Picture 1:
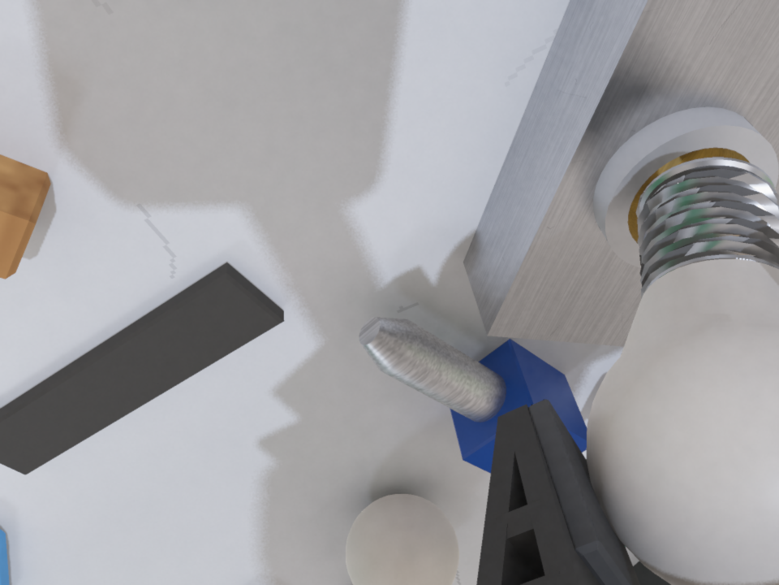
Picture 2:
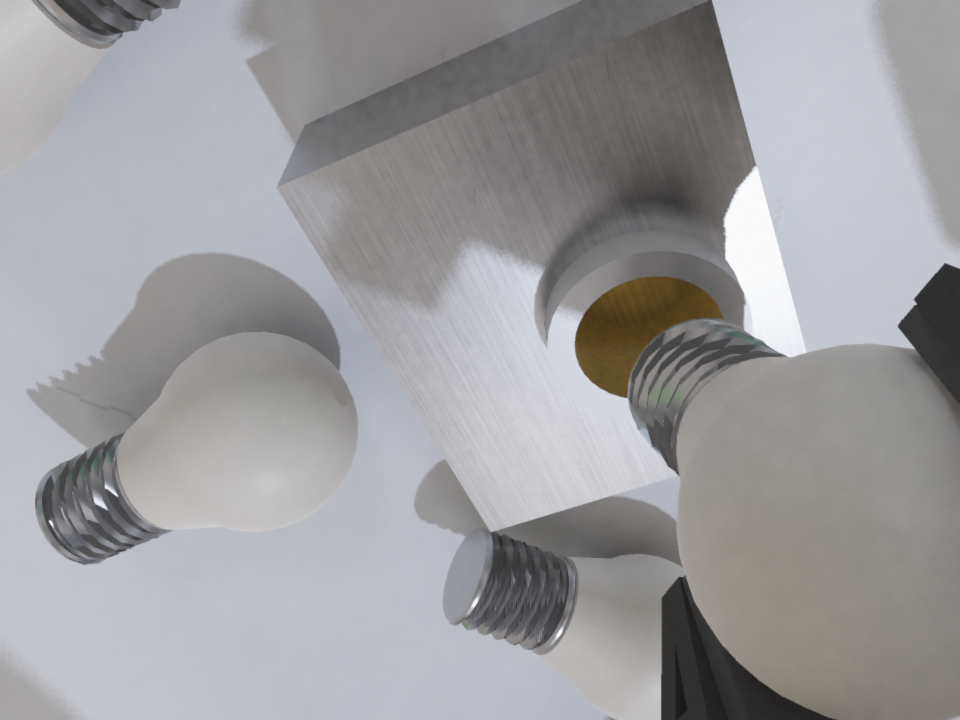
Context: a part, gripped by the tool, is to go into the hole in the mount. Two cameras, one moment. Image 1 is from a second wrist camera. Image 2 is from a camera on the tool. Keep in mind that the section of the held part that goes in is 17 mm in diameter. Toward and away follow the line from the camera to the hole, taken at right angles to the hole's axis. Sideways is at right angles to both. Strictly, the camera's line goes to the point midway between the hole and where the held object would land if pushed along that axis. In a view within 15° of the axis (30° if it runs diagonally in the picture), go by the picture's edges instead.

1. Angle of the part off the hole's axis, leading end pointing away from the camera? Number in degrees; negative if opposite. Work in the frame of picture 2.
15
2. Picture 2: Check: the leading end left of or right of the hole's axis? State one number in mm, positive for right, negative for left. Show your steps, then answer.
Leading end at (694, 385), hole at (649, 340)
Gap along the axis ≈ 5.9 mm
Pushed straight in, it lands at (684, 355)
Its miss has a component of 29.4 px right
Scale that way ≈ 8.43 px/mm
Offset = 29.4 / 8.43 = 3.5 mm
So: 3.5
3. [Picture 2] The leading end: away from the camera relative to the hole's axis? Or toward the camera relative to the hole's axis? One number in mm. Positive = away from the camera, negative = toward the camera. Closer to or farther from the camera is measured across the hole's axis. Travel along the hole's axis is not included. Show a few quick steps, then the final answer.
Picture 2: leading end at (694, 385), hole at (649, 340)
Picture 1: leading end at (705, 203), hole at (690, 203)
Let g be the gap along the axis, d the offset away from picture 2's camera, and s the offset to the right in picture 2
s ≈ 3.5 mm
In picture 2 it looks 6.4 mm out along the axis: 0.59 g + 0.81 d - 0.02 s = 6.4
In picture 1 it looks 1.0 mm out along the axis: 0.73 g - 0.35 d - 0.59 s = 1.0
Solving: g = 6.0 mm, d = 3.7 mm
So: 3.7
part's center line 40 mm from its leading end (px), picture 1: (740, 498)
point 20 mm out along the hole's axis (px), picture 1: (765, 301)
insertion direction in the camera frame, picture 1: [-0.14, -0.68, 0.72]
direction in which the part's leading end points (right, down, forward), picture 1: [0.18, -0.78, 0.60]
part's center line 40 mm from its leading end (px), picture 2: (901, 558)
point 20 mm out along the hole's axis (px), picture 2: (680, 452)
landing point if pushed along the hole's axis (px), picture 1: (684, 177)
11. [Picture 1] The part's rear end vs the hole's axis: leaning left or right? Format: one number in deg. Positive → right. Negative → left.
-20
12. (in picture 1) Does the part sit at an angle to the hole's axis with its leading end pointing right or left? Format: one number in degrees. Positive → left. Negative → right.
-20
